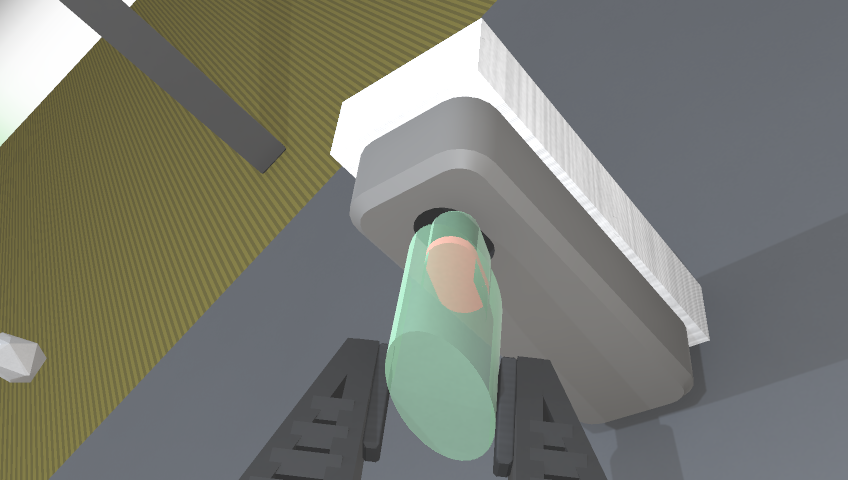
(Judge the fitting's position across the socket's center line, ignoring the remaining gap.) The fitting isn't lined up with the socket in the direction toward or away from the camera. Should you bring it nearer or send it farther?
Farther
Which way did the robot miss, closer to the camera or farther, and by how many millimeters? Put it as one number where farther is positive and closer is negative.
-1.5 mm
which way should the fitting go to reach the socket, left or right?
left
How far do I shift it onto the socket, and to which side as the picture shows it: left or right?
1.1 mm to the left
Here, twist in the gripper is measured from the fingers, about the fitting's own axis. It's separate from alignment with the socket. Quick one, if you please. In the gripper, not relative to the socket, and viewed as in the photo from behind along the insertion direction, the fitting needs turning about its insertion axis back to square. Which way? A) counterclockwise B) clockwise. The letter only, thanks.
B
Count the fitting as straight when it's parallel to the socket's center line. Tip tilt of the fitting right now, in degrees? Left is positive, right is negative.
-2°
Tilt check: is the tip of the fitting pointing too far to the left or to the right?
right
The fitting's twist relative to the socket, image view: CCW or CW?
CW
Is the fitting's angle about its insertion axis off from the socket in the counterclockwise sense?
No.
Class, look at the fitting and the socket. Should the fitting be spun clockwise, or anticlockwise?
anticlockwise
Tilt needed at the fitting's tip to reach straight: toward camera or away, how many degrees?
Toward, 11°
